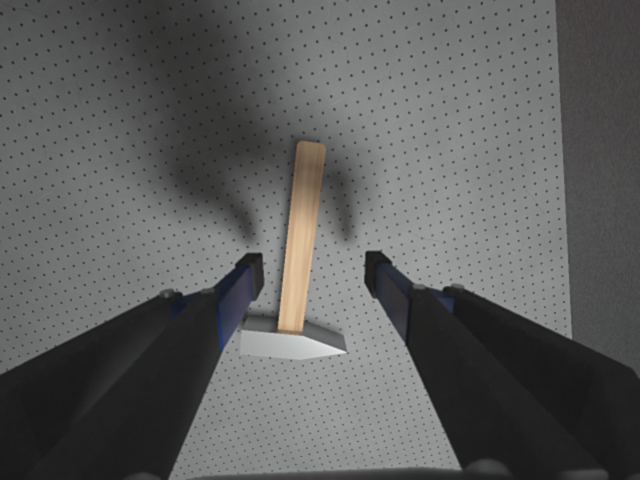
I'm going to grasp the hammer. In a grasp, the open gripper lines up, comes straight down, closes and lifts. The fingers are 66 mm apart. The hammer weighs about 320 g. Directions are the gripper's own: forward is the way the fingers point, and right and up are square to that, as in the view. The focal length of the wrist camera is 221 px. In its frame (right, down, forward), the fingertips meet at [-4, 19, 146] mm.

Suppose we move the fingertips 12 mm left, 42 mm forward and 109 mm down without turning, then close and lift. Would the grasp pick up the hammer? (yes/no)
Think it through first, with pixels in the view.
Open fingertips: [267, 363] and [337, 361]
Their height above the table: 6 mm
Way in: clear.
Between the pads: nothing. They close 8 mm to the side of it.
Answer: no

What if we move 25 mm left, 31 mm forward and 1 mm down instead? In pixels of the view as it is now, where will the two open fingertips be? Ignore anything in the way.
[240, 257] and [324, 256]

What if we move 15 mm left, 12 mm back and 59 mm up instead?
[225, 174] and [346, 173]
